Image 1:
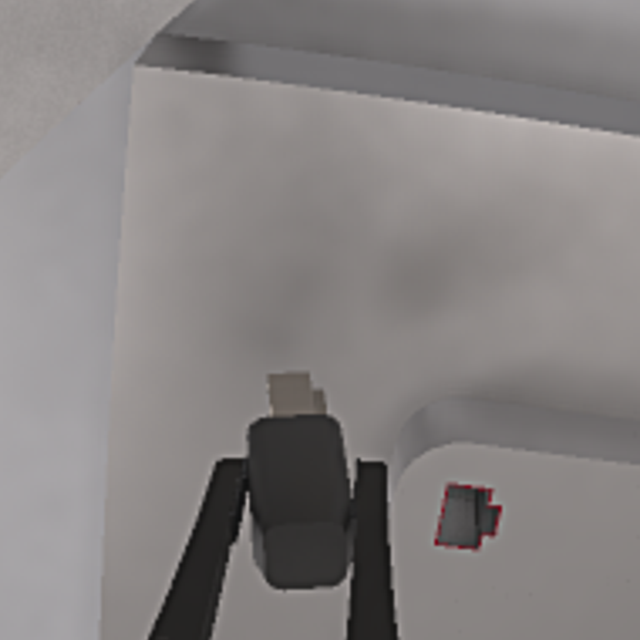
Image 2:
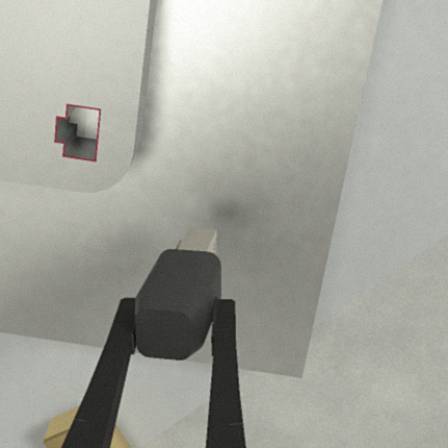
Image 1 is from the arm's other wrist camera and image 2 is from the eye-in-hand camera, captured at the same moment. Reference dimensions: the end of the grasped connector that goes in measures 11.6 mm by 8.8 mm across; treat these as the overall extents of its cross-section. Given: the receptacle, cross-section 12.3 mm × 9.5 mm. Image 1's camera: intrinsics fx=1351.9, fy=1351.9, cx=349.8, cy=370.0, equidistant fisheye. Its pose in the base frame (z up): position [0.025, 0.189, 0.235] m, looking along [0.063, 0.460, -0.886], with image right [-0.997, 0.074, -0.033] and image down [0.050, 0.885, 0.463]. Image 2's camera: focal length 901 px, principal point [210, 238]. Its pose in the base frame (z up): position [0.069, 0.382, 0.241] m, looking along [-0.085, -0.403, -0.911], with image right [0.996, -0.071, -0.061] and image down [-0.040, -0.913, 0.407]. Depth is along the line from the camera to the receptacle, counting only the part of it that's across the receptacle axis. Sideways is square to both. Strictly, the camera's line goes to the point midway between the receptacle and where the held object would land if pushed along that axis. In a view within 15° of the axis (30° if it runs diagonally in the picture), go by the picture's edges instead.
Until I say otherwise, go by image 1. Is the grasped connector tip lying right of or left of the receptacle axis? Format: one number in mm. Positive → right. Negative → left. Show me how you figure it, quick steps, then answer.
Leading end at [289, 403], receptacle at [463, 517]
Gap along the axis ≈ 7.4 mm
Pushed straight in, it lands at [293, 382]
Its miss has a component of 174.4 px left
Scale that way ≈ 5.91 px/mm
Offset = 174.4 / 5.91 = 29.5 mm
Answer: -29.5

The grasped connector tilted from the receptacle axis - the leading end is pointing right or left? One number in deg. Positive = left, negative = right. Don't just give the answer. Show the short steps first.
Leading end at [289, 403]
30 mm back along its center line: [300, 509]
If it were straight, that would be at [274, 506]
The difference has a component of 25.9 px right
At about 7.07 px/mm, that's 25.9 / 7.07 = 3.7 mm
Its tail end leans asin(3.7 / 30) = 7° that way, so its leading end points left
Answer: 7

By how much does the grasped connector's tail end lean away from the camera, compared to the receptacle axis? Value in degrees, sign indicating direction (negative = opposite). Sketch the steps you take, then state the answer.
Leading end at [289, 403]
30 mm back along its center line: [300, 509]
If it were straight, that would be at [274, 506]
The difference has a component of 2.6 px away from the camera
At about 5.9 px/mm, that's 2.6 / 5.9 = 0.4 mm
Its tail end leans asin(0.4 / 30) = 1° that way, so its leading end points towards the camera
Answer: 1

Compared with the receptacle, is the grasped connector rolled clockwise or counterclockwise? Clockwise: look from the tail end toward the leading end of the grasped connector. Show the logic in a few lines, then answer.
Across its leading end, its midline runs from [262, 405] to [317, 402]
Matched to the receptacle, that would run from [262, 401] to [316, 405]
So it's rolled about 8° counterclockwise
Answer: counterclockwise

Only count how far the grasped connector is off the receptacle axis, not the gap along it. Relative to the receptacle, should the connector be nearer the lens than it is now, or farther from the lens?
Farther

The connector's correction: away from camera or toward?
Away from the camera.
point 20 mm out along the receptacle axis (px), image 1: [468, 585]
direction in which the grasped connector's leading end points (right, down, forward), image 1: [-0.09, -0.48, 0.88]
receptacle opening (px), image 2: [81, 133]
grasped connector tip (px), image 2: [203, 250]
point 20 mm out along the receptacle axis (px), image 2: [63, 161]
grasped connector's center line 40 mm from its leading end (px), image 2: [164, 331]
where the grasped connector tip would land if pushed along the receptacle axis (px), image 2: [205, 238]
